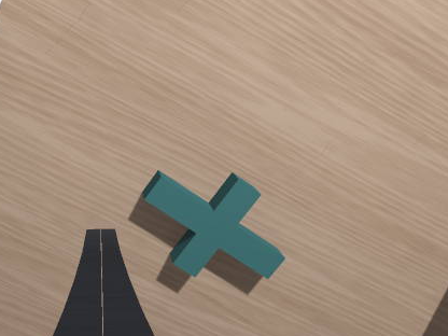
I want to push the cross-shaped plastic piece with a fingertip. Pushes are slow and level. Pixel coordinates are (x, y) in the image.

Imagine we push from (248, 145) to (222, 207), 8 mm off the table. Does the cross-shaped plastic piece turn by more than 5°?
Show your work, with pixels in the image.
In the image, it goes mostly down.
The center of mass is at (213, 225).
The push's line passes through the center of mass.
Pushing down, through the center of mass, slides it with almost no turn.
Answer: No
